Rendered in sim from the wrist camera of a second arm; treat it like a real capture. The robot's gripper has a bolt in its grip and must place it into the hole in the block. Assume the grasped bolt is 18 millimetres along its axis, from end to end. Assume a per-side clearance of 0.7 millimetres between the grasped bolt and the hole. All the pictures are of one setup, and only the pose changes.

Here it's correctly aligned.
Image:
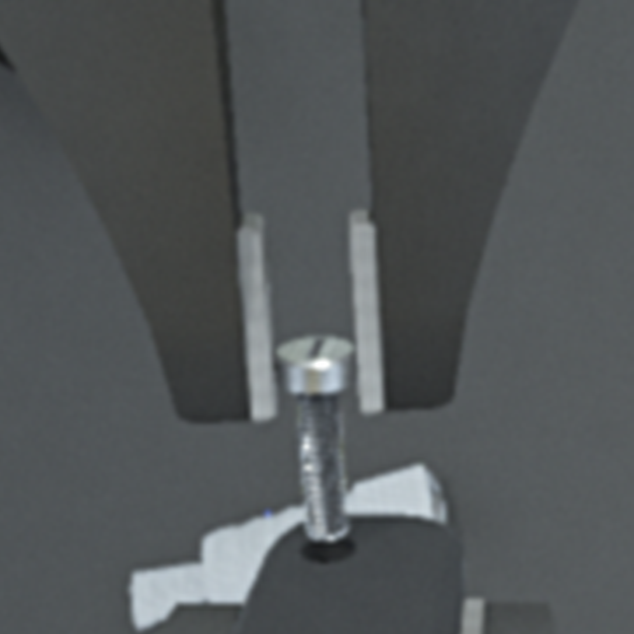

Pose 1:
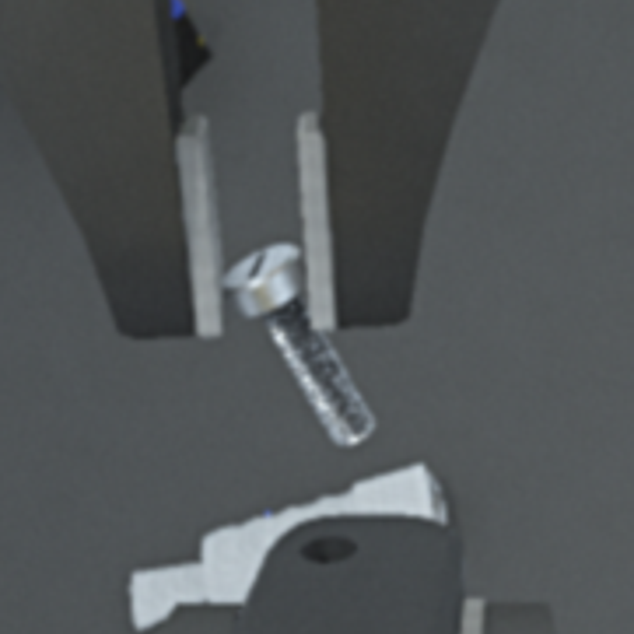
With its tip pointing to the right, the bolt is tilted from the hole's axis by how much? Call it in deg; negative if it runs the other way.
24

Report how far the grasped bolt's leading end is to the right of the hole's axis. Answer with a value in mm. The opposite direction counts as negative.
3.2

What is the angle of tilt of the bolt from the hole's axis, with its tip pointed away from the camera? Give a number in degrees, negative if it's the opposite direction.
4

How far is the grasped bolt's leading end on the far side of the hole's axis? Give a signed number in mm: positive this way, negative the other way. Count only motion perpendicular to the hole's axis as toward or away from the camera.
-1.3

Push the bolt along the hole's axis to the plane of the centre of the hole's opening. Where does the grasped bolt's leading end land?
(362, 553)

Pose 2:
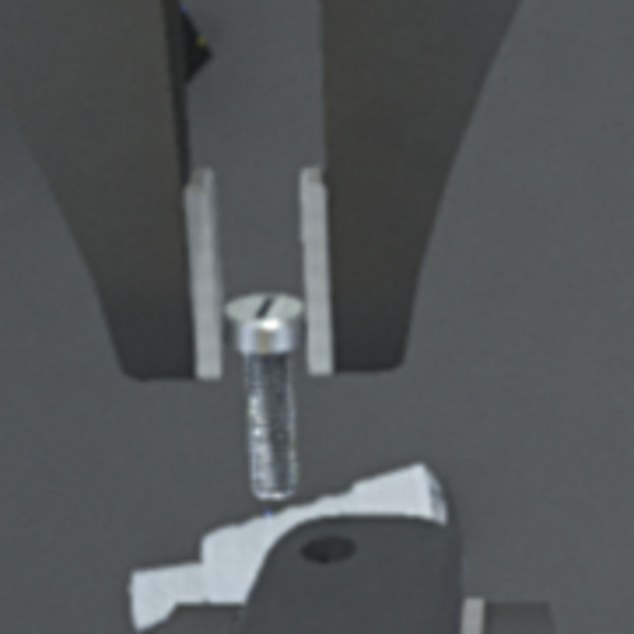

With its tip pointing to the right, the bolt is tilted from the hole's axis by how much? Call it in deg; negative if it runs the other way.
-1

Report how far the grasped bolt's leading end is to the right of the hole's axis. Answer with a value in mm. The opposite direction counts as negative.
-4.6

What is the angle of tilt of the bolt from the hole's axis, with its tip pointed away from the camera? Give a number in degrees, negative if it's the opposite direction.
3

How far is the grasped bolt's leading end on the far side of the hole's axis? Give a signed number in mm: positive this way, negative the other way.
1.7

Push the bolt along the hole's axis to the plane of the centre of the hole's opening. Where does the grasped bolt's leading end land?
(279, 546)

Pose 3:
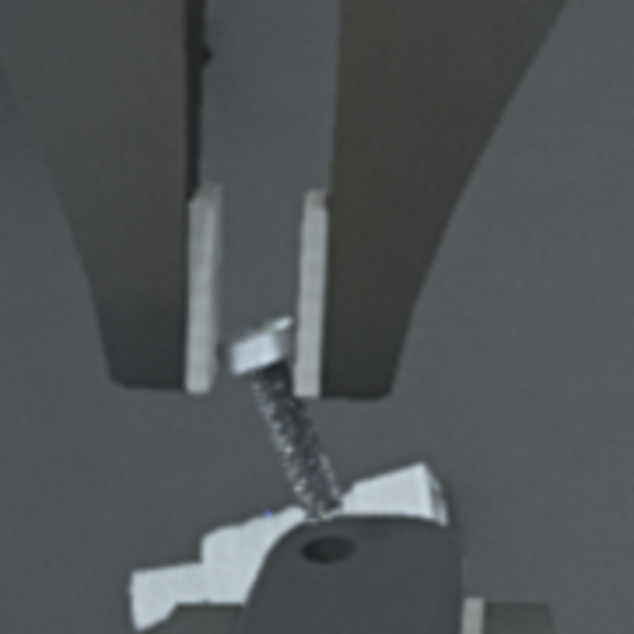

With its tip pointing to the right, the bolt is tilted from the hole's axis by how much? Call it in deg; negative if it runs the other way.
17

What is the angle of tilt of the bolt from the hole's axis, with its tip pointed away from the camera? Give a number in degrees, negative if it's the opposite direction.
-11

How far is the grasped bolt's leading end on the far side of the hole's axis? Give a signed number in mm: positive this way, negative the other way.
-2.3

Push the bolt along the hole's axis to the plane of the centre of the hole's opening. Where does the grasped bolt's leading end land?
(329, 561)

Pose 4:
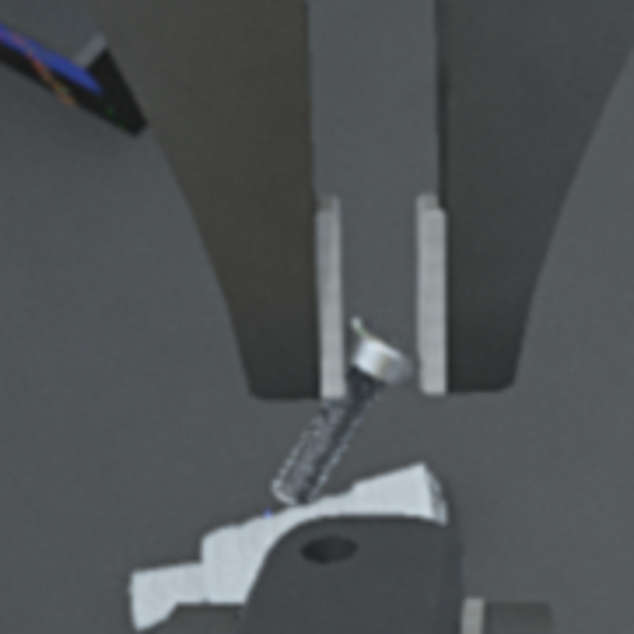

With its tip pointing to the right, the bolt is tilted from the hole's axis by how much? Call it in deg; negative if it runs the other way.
-33

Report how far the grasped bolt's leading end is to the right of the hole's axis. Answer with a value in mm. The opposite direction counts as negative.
-3.2

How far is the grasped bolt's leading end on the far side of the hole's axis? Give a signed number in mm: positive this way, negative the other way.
1.8

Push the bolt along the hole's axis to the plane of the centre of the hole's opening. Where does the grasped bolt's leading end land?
(294, 544)

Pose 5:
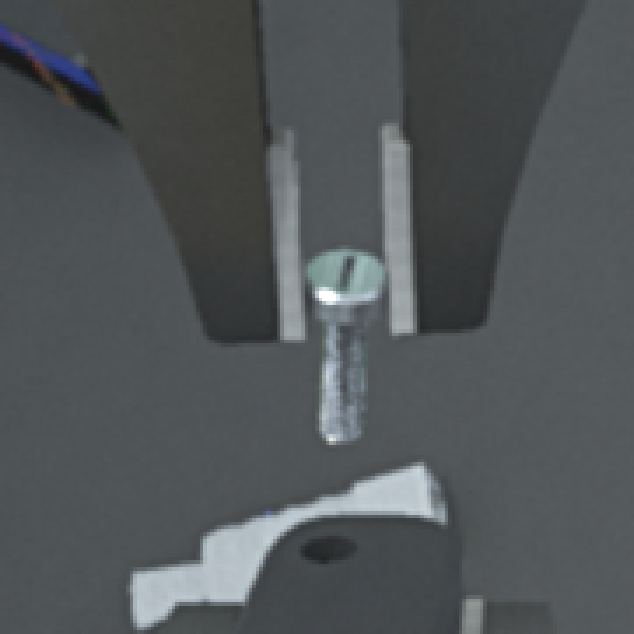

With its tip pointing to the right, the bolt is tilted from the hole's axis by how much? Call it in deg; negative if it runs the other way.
-4

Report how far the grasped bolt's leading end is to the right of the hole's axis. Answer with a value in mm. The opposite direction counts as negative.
1.9

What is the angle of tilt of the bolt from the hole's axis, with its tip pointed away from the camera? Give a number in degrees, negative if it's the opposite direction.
20

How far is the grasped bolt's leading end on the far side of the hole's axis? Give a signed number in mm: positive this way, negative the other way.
3.6

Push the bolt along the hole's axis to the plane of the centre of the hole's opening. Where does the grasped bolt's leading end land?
(347, 530)

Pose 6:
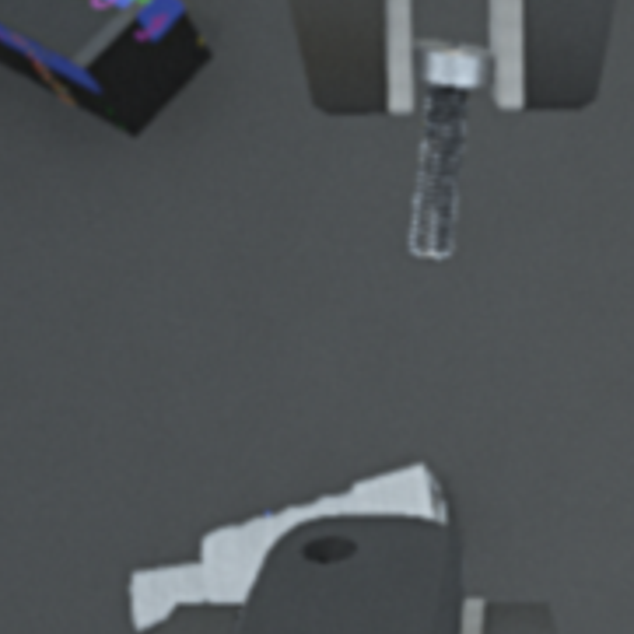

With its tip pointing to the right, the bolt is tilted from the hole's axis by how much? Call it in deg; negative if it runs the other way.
-8

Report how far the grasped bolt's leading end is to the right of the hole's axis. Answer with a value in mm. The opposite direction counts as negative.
10.8

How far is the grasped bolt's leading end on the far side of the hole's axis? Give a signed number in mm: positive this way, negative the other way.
1.3

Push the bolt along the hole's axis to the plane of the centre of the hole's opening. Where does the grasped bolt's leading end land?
(440, 535)

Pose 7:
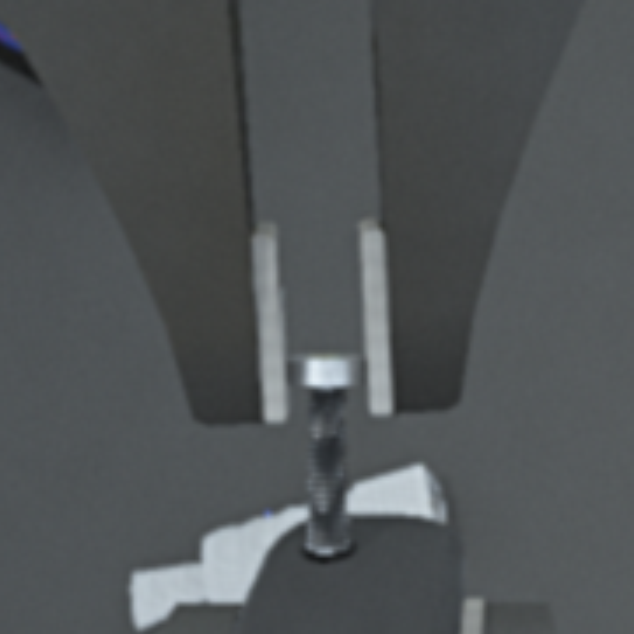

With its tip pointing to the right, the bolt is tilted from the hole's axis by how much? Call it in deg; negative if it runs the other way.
-3

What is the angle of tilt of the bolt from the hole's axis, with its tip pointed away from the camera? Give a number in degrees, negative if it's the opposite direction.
-19

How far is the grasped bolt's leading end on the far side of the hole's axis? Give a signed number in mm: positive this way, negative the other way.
-1.3

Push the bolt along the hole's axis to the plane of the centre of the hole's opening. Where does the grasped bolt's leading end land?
(328, 555)
